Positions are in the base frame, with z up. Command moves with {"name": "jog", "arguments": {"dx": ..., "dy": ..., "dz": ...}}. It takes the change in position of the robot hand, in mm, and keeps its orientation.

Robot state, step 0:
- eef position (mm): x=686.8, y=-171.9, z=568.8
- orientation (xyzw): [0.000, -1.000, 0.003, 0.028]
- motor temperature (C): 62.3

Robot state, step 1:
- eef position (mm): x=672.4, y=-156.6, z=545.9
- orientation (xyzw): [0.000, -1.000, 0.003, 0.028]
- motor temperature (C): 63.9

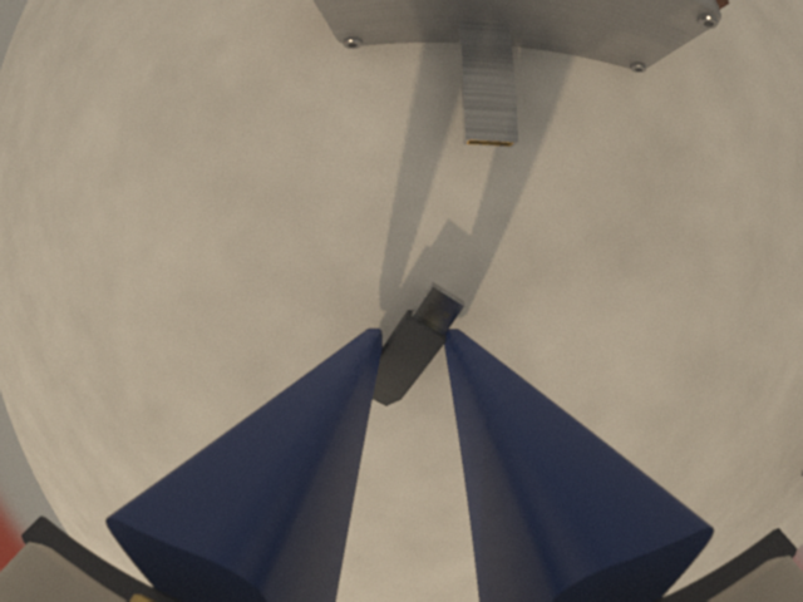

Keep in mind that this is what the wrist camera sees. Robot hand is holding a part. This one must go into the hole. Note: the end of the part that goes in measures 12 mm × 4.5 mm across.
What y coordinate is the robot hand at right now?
-156.6 mm
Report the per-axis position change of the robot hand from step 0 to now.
x=-14.4, y=15.3, z=-22.9
